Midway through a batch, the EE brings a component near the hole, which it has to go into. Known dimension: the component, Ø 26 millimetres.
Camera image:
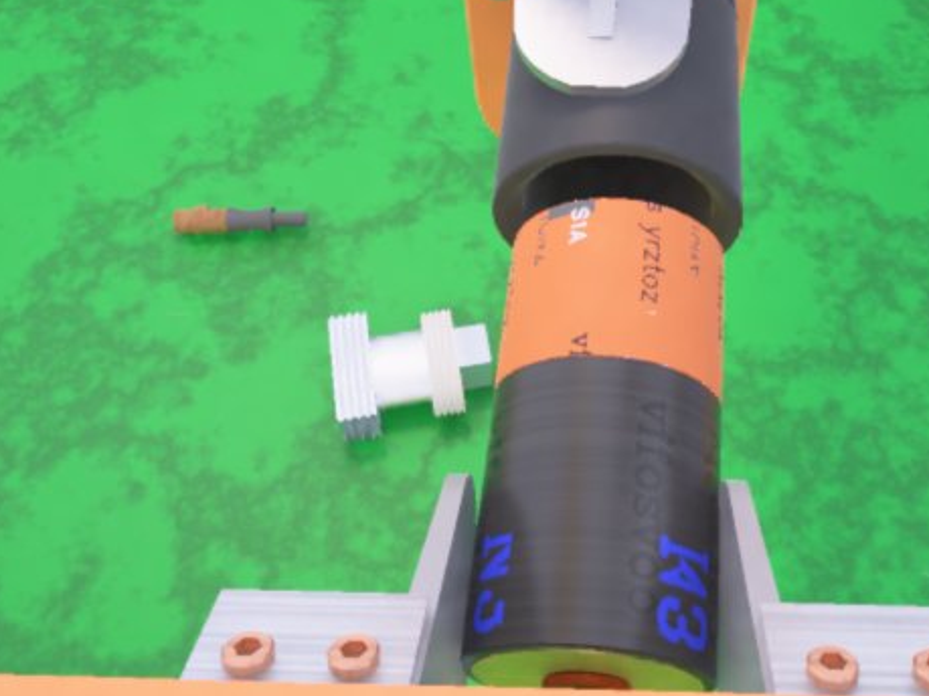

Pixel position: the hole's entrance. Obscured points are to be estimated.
[616, 221]
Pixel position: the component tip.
[618, 255]
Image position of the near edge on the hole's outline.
[619, 164]
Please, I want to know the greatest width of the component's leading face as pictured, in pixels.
210 px
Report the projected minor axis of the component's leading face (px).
109 px
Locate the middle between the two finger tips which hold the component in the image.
[595, 529]
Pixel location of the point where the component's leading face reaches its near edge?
[621, 196]
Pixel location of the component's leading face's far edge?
[616, 306]
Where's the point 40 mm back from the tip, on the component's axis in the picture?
[594, 580]
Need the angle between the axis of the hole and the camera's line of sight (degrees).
56°
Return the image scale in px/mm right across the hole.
7.3
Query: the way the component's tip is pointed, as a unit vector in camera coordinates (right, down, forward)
[0.07, -0.82, 0.56]
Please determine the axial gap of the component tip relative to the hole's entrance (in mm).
13 mm
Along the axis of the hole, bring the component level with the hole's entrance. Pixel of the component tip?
[622, 171]
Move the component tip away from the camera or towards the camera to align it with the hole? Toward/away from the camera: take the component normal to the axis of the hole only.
Away
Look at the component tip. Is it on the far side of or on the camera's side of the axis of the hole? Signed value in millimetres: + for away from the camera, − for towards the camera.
-12
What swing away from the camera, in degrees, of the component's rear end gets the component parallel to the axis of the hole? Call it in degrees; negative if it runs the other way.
-1
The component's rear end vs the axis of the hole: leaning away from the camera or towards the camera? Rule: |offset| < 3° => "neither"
neither
